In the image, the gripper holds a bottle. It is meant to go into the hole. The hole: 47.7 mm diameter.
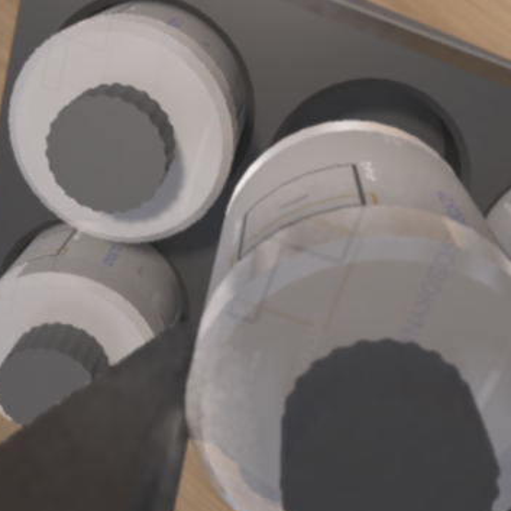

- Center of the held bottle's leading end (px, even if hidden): (346, 242)
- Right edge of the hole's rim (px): (462, 165)
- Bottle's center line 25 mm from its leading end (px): (356, 300)
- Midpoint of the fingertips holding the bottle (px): (359, 339)
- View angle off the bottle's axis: 21.5°
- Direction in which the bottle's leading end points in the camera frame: [0.00, -0.44, 0.90]
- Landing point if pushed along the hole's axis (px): (336, 165)
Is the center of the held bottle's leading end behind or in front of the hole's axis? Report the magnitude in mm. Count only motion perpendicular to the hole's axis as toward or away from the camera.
6.6 mm in front
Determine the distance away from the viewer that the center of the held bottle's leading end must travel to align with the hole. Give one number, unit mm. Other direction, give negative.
+6.6
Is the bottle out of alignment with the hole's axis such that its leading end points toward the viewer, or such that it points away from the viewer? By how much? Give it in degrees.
0.0°
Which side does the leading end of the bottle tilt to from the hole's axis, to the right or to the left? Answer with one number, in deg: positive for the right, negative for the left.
-0.8
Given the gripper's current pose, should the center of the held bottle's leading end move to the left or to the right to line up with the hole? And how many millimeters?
6.3 mm right
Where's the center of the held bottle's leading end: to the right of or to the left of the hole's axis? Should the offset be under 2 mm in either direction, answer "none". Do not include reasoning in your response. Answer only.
Left
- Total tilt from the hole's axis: 0.8°
